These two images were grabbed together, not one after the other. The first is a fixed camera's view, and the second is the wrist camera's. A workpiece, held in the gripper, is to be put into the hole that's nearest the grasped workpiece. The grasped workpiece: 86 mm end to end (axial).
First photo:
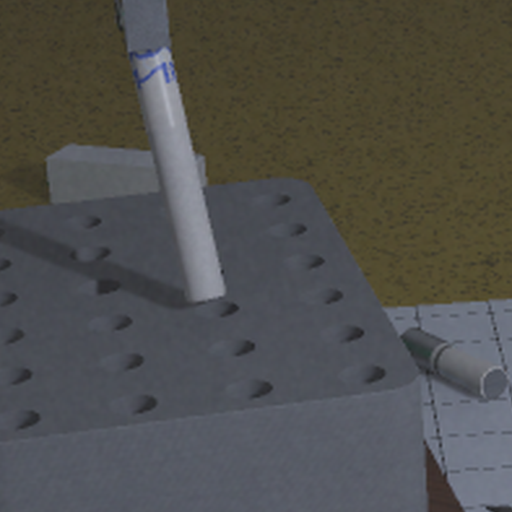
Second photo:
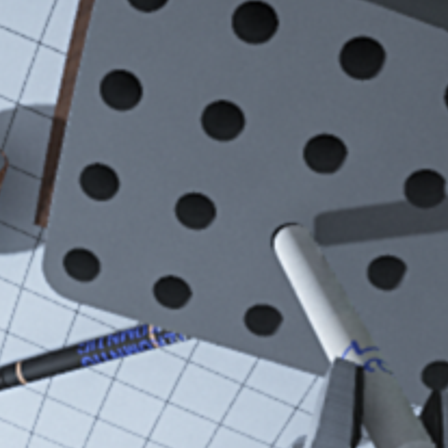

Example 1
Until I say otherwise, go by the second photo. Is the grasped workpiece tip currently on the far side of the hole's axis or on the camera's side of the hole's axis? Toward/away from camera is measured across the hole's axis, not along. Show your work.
The second photo: tip at (292, 240), hole at (292, 241)
The first photo: tip at (206, 299), hole at (216, 309)
Let g be the gap along the axis, d the offset away from the second photo's camera, and s the offset to the right in the second photo
s ≈ 0.0 mm
In the second photo it looks -0.4 mm out along the axis: 0.49 g + 0.87 d = -0.4
In the first photo it looks 2.8 mm out along the axis: 0.94 g + 0.09 d + 0.34 s = 2.8
Solving: g = 3.2 mm, d = -2.3 mm
Answer: Camera's side
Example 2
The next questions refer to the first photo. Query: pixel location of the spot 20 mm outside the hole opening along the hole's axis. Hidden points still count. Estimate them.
(209, 233)
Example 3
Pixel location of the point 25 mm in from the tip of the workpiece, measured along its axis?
(183, 200)
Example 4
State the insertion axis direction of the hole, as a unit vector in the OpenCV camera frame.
[0.05, 0.89, 0.46]
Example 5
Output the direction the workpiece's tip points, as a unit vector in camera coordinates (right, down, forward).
[0.22, 0.96, 0.16]
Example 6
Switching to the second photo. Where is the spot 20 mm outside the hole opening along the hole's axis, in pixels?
(284, 281)
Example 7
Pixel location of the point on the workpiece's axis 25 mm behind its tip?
(319, 289)
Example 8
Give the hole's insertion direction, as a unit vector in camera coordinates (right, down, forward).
[0.02, -0.63, 0.77]
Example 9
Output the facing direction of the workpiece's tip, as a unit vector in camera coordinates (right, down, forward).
[-0.32, -0.61, 0.72]
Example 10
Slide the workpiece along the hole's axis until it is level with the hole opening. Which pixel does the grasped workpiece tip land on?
(293, 234)
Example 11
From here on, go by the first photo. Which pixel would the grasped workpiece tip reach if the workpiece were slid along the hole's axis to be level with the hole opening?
(207, 311)
